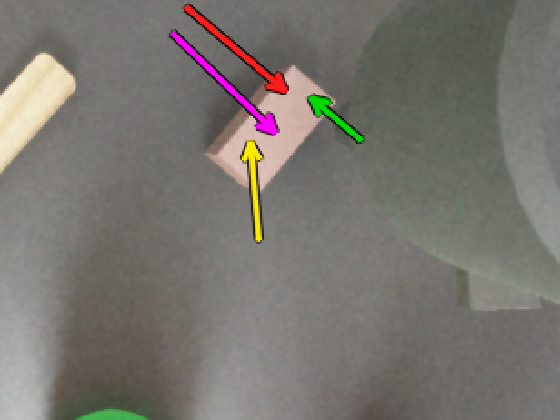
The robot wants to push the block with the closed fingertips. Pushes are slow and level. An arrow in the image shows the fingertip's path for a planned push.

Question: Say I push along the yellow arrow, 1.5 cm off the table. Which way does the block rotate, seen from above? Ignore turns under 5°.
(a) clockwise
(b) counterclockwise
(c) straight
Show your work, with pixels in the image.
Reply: The push goes from (258, 239) to (250, 143).
In the image, it goes mostly up.
The center of mass is at (266, 128).
The push's line passes left of the center of mass.
Pushing up, left of the center of mass, turns it clockwise.
Answer: a
